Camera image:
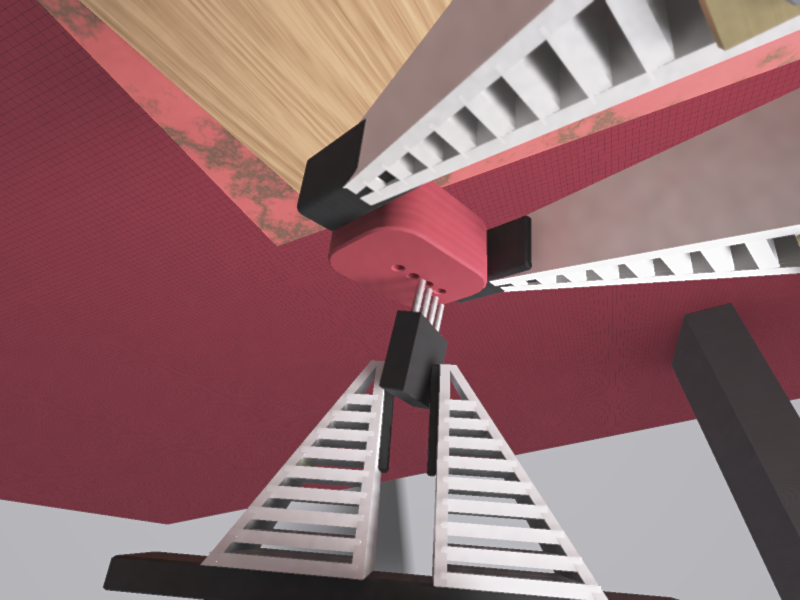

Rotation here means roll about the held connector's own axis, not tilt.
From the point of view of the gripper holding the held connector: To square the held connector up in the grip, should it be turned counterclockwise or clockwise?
clockwise
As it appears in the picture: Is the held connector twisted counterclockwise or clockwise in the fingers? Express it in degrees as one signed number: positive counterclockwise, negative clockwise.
+19
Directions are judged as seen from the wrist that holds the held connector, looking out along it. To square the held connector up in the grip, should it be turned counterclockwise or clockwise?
clockwise
